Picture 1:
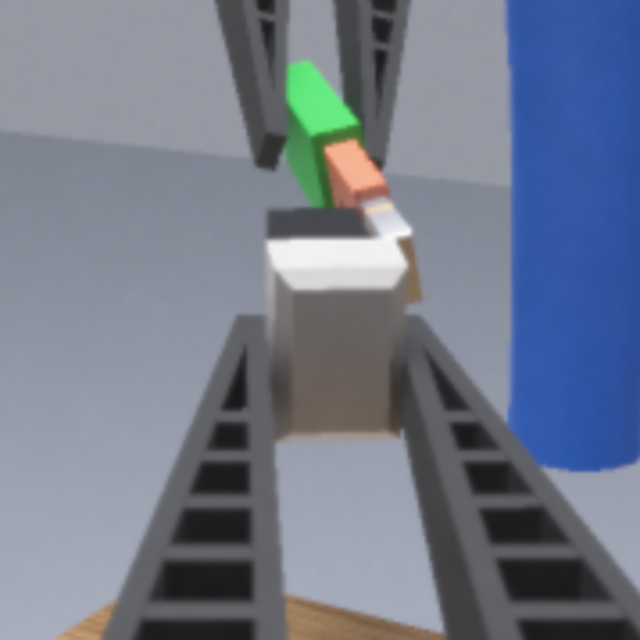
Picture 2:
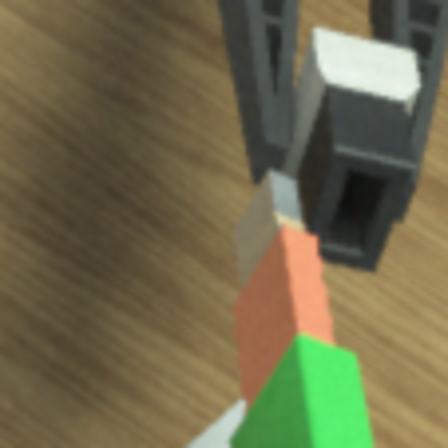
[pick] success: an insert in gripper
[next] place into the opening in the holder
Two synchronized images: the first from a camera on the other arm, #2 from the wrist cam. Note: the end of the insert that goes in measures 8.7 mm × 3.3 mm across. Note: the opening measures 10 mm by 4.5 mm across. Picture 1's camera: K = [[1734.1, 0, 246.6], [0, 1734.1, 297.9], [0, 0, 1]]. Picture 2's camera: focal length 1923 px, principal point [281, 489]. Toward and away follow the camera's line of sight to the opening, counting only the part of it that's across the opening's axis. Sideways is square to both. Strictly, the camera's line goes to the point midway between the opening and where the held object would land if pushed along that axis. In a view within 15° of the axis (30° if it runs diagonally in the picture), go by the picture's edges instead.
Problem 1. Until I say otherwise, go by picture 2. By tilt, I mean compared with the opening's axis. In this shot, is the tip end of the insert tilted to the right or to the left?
It's tilted to the left.

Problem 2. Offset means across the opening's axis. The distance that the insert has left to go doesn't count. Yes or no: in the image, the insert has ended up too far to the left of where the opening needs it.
Yes

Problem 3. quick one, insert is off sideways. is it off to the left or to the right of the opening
to the left

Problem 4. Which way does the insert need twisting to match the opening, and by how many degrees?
Counterclockwise, 12°

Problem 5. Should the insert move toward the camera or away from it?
away

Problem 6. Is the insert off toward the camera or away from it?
toward

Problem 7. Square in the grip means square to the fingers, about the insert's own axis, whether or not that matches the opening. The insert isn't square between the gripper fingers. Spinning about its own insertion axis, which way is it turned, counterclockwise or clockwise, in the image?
clockwise
